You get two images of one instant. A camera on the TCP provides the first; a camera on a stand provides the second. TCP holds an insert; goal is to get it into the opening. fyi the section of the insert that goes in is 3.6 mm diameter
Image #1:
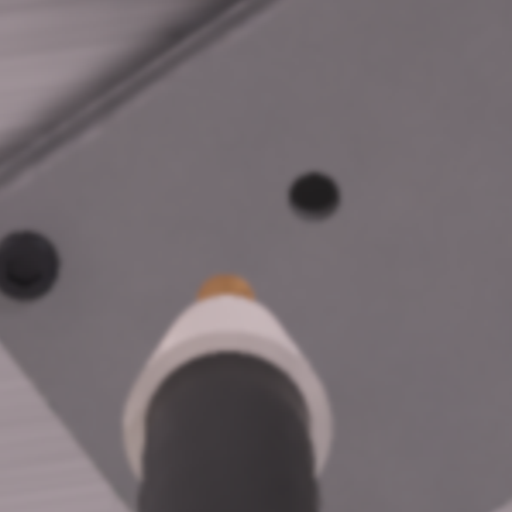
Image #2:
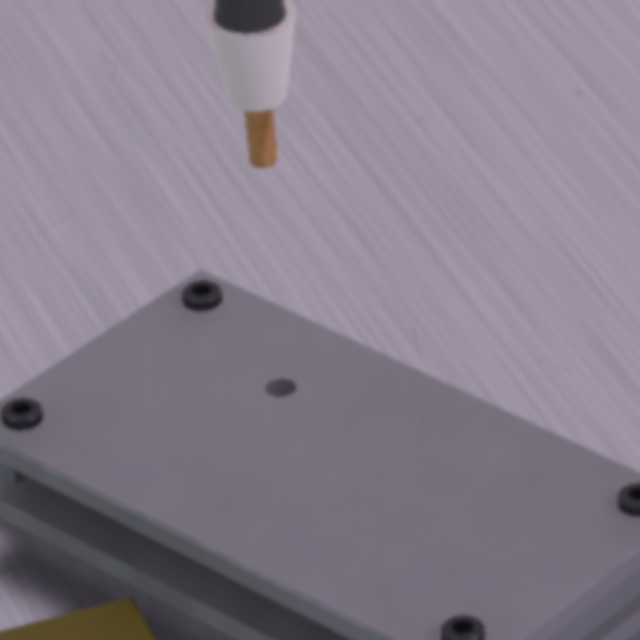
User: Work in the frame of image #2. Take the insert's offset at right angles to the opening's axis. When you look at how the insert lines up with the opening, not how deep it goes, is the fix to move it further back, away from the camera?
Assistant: No

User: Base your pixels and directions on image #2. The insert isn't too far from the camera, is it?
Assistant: Yes, it is.
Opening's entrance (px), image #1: (314, 197)
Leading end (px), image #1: (225, 300)
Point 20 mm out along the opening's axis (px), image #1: (327, 276)
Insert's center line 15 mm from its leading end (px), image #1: (227, 389)
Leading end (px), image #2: (263, 160)
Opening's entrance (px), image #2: (280, 387)
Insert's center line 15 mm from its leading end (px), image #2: (253, 55)
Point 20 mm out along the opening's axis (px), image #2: (269, 254)
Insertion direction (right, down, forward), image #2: [0.02, 0.78, 0.63]
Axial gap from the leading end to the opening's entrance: 29 mm
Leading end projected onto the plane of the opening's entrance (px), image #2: (279, 356)
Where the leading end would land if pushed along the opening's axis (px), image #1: (225, 179)

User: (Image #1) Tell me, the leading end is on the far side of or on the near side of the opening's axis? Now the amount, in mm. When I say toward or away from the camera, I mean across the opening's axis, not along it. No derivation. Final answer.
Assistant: Near side, 2 mm

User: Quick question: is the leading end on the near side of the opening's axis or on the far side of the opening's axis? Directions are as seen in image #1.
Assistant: Near side

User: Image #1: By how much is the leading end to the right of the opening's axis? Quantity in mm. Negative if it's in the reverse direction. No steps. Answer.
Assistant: -7

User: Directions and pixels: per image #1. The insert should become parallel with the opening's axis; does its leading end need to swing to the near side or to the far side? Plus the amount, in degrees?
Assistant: Far side, 1 degree
